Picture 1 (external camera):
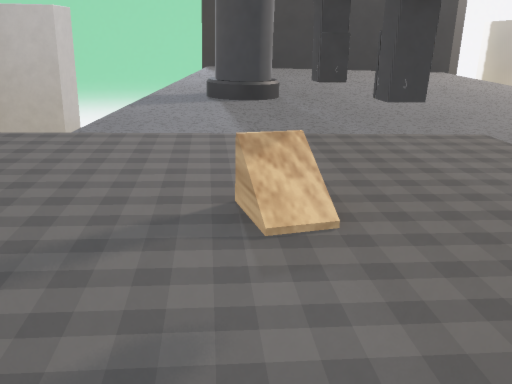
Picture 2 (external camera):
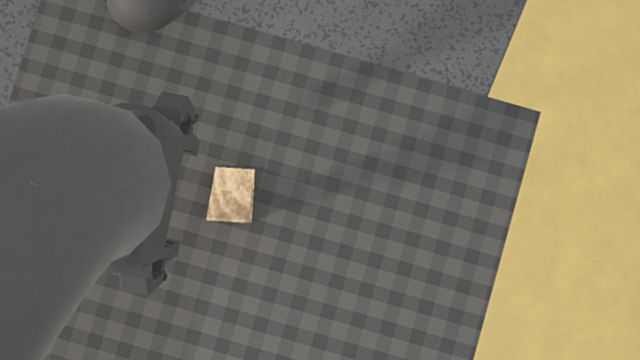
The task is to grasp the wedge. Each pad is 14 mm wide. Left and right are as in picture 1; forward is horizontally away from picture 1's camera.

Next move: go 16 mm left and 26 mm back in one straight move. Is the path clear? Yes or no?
Yes
